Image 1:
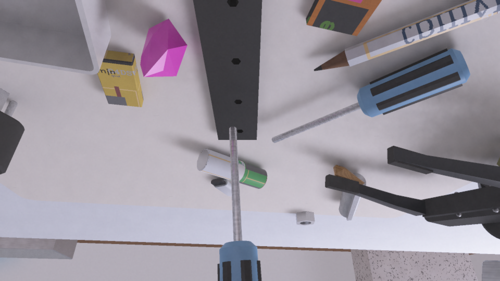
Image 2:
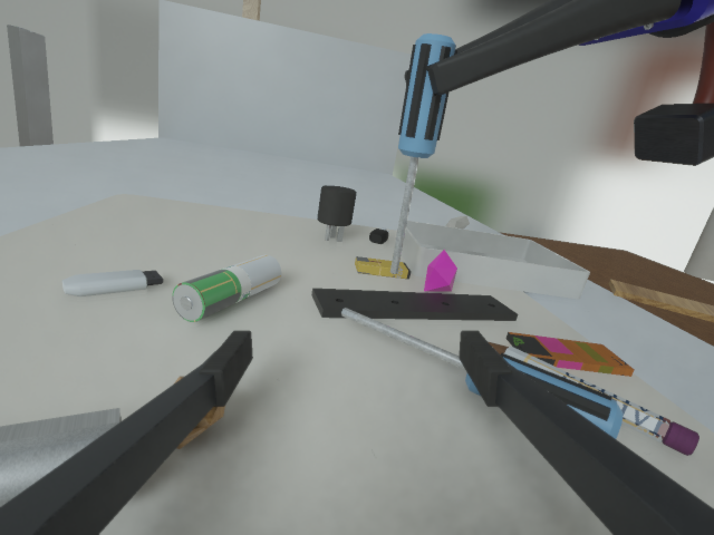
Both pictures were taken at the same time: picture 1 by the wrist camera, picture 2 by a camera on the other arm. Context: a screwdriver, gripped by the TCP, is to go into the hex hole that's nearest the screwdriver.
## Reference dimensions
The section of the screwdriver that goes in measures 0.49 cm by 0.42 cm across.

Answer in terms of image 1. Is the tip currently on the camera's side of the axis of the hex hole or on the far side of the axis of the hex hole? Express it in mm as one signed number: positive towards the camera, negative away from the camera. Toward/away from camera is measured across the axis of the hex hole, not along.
-3.8
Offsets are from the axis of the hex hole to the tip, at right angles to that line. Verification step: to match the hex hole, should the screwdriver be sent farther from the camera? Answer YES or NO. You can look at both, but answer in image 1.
NO
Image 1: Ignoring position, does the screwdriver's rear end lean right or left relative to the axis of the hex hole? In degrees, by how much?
right, 4°
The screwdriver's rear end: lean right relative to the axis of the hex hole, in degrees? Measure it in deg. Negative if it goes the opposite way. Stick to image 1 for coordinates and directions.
4
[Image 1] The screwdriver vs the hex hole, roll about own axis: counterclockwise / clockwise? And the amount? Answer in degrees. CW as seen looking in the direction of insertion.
Hard to tell from this view: probably between 25° clockwise and 13° counterclockwise. A closer look or another angle would help.
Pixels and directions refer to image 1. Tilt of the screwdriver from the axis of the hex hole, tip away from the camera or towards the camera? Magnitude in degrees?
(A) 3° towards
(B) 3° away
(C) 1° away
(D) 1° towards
A
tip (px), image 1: (232, 127)
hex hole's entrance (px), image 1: (238, 101)
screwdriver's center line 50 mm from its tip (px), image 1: (236, 201)
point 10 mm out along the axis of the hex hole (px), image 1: (238, 113)
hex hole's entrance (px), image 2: (395, 302)
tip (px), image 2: (393, 273)
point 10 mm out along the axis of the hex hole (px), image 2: (398, 288)
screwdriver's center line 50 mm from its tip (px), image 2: (407, 196)
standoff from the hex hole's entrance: 18.9 mm
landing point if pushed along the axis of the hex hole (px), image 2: (388, 299)
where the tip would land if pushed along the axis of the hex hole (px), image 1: (233, 105)
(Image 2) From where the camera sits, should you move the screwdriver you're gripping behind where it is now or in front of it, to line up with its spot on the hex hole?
In front
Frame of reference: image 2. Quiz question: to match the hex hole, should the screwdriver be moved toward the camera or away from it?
Toward it
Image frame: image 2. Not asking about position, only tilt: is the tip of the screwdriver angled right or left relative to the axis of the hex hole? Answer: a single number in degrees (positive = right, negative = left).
1
